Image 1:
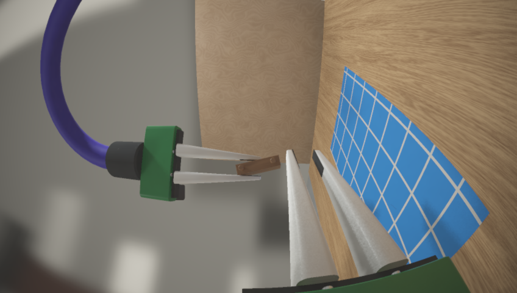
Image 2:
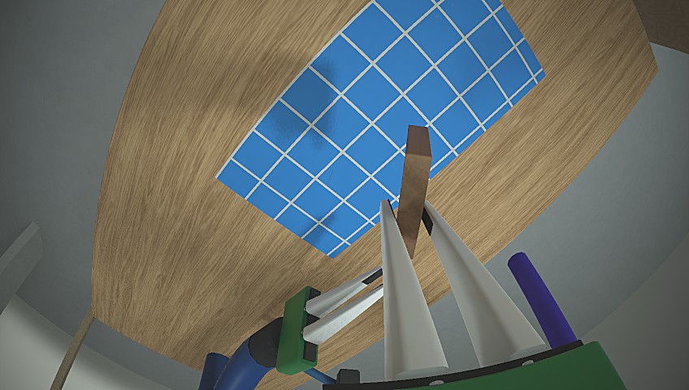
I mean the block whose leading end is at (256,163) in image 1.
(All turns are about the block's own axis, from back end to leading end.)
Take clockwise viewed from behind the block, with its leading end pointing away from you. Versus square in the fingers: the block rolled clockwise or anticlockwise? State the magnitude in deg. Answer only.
15 deg clockwise

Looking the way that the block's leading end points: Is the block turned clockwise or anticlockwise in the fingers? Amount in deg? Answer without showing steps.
15 deg clockwise

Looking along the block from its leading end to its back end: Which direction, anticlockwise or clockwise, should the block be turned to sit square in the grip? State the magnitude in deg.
15 deg clockwise

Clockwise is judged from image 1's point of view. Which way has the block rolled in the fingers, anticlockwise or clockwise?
anticlockwise
